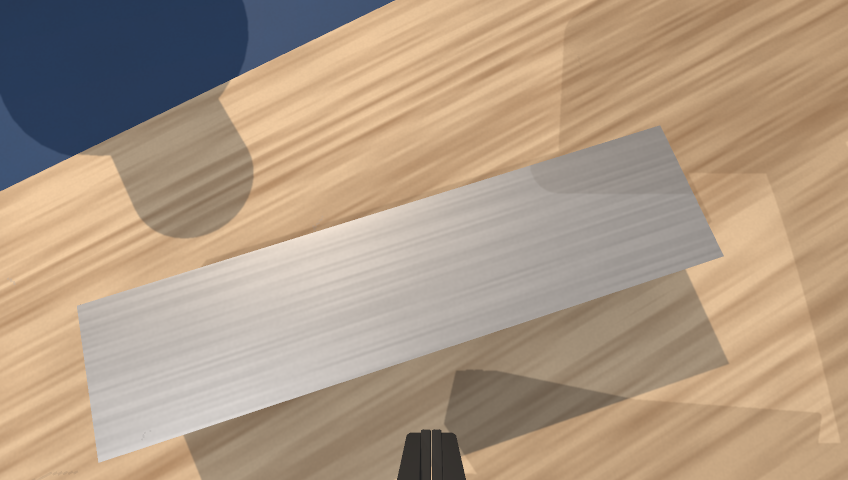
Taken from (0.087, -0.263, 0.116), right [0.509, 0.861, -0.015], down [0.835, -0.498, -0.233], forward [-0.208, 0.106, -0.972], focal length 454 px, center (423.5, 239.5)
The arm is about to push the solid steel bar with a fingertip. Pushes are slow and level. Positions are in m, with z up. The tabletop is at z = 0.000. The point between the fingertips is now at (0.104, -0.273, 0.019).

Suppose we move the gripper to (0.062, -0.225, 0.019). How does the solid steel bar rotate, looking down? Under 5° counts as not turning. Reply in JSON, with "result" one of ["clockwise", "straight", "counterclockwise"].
{"result": "counterclockwise"}

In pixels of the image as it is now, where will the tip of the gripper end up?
(516, 163)

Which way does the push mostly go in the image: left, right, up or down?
up

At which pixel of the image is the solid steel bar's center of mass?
(405, 290)

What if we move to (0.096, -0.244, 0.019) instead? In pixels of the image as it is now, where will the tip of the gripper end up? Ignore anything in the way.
(530, 338)

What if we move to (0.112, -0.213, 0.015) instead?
(687, 327)
